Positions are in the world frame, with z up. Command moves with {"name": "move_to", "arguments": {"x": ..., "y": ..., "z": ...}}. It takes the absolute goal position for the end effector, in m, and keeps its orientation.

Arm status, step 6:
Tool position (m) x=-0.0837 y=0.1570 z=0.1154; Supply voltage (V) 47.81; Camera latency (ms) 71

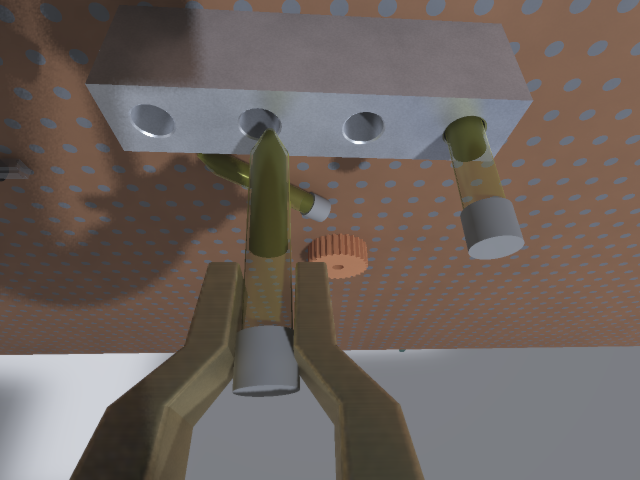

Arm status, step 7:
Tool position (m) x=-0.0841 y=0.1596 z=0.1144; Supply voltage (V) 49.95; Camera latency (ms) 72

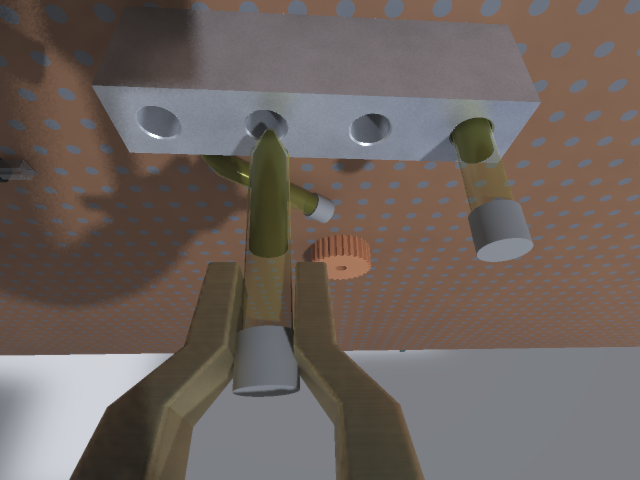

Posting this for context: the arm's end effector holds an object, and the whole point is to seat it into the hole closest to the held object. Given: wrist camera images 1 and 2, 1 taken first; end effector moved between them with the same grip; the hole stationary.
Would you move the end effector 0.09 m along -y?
{"name": "move_to", "arguments": {"x": -0.0841, "y": 0.0696, "z": 0.1144}}
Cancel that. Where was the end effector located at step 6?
x=-0.0837 y=0.1570 z=0.1154
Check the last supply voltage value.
49.95 V
